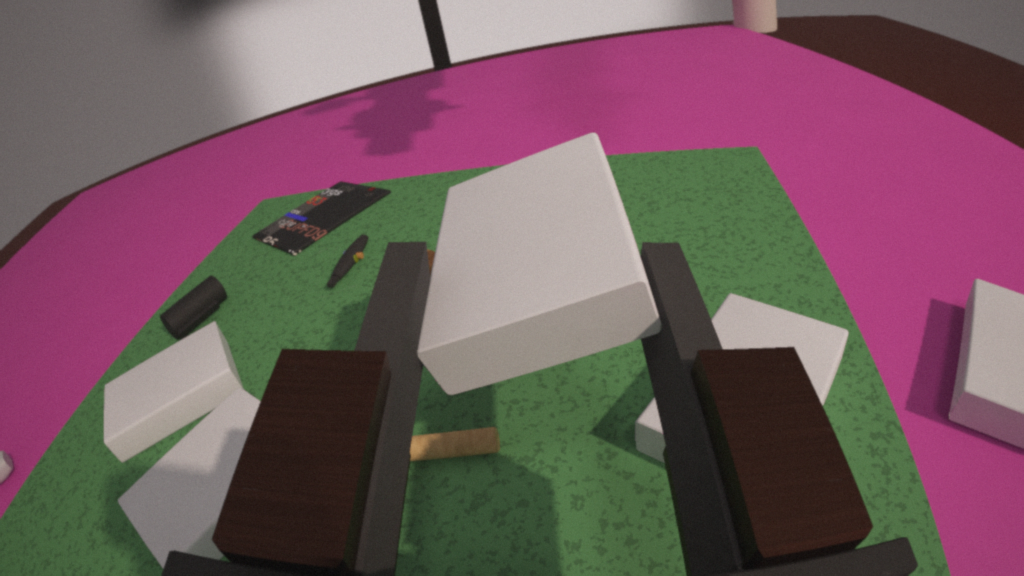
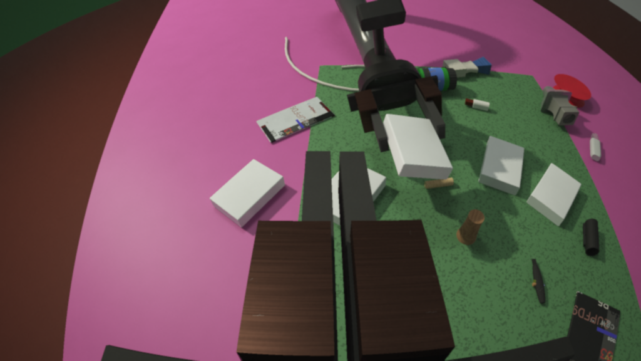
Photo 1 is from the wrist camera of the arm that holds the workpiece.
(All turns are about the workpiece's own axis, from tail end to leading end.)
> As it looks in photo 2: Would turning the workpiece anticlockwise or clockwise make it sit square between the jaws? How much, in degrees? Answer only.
Anticlockwise, 23°
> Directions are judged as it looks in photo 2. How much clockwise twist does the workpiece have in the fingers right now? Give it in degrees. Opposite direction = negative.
23
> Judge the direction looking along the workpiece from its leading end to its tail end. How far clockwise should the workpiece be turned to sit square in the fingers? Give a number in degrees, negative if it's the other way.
-23
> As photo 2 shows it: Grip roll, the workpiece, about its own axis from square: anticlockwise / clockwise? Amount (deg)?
Clockwise, 23°
